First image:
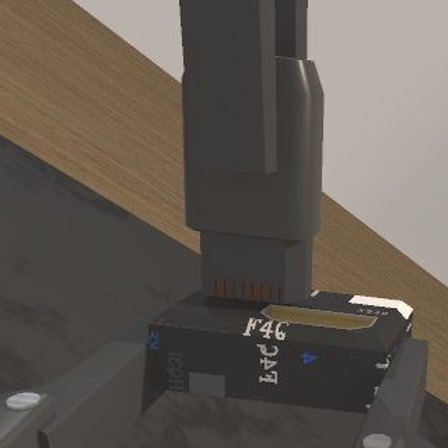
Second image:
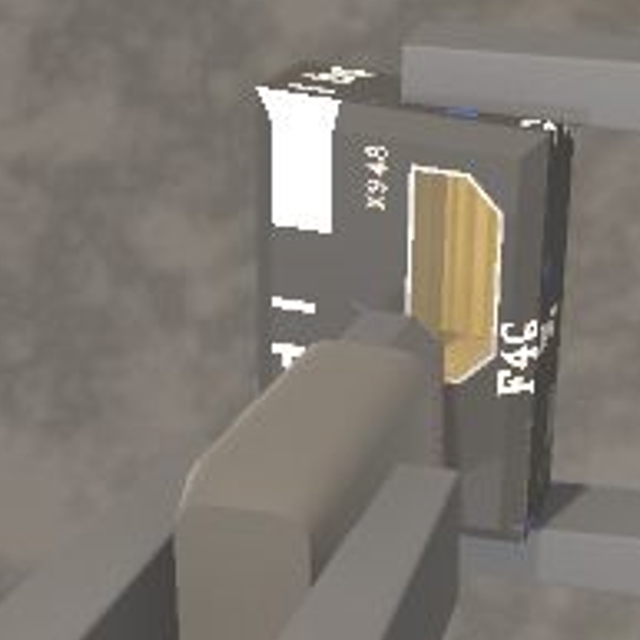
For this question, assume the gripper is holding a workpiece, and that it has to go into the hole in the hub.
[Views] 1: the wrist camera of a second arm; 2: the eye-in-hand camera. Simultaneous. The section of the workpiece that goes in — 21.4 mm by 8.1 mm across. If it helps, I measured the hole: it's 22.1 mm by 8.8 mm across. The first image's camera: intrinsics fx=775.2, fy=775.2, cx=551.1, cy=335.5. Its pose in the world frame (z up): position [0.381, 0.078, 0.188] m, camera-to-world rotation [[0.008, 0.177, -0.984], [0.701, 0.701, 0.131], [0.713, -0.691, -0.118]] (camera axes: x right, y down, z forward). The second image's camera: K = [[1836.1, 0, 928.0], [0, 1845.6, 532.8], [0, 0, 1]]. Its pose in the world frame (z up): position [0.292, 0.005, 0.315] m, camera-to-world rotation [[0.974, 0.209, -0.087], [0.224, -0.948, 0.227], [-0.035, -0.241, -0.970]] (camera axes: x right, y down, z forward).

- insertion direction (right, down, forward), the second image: [0.02, -0.42, 0.91]
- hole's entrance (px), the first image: (317, 317)
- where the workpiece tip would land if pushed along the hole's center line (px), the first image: (254, 303)
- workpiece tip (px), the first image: (254, 295)
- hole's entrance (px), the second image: (453, 279)
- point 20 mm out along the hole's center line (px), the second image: (399, 343)
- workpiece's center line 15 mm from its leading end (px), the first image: (254, 225)
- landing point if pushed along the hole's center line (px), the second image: (410, 402)
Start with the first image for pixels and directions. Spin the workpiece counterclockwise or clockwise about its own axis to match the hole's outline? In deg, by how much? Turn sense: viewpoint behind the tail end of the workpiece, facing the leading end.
1.4 degrees clockwise
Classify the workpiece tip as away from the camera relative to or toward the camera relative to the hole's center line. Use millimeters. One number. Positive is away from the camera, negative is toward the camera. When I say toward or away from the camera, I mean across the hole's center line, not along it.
8
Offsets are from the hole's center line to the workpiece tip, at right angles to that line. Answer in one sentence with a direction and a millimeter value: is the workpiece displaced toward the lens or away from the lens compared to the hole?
It is displaced 8 mm away from the lens.
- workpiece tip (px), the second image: (405, 408)
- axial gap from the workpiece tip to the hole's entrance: 2 mm
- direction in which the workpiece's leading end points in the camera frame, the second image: [0.02, -0.43, 0.90]
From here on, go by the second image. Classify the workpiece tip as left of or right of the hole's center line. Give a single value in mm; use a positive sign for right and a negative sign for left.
-6
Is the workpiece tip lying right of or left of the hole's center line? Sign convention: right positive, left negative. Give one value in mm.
-6
